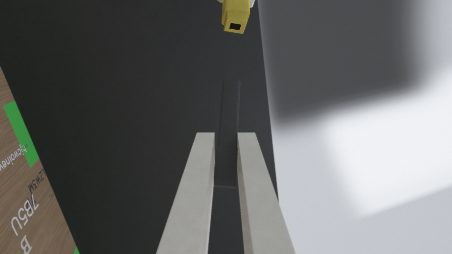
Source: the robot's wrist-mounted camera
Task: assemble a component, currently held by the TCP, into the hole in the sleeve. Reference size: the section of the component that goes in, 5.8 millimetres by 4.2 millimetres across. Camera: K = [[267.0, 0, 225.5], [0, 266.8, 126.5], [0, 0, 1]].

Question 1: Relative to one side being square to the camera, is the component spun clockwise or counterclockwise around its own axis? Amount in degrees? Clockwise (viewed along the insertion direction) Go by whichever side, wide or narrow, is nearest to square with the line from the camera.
Hard to tell from this view: probably between 8.0° clockwise and 24.0° counterclockwise. A closer look or another angle would help.
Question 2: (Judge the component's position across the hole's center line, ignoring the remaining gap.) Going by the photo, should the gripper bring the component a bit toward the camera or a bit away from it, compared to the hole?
A bit toward the camera, 5.2 mm.
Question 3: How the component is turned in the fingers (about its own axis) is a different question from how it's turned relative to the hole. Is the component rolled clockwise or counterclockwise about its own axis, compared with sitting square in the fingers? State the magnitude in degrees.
Hard to tell from this view: somewhere between 6.0° clockwise and 26.0° counterclockwise. A closer look or another angle would help.
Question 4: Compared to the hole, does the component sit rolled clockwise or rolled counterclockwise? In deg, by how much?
Hard to tell from this view: somewhere between 14.0° clockwise and 18.0° counterclockwise. I'd look again from closer, or from another side.
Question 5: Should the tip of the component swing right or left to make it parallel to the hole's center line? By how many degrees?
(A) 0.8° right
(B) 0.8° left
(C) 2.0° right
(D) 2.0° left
D
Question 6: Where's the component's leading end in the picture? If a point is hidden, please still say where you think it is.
(232, 74)
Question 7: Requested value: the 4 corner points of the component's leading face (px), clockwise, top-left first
(226, 72), (237, 72), (237, 77), (226, 76)
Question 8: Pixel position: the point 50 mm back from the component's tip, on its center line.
(226, 161)
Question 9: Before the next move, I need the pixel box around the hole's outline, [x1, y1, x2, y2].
[229, 22, 241, 30]
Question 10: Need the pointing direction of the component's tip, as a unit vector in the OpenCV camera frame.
[0.07, -0.91, 0.40]
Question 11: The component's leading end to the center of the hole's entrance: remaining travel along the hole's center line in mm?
30.0 mm
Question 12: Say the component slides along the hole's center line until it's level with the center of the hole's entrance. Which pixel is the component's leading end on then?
(233, 32)
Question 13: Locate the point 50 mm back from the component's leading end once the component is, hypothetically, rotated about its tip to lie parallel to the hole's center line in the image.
(229, 161)
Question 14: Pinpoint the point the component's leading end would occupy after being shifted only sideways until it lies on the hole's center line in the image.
(234, 69)
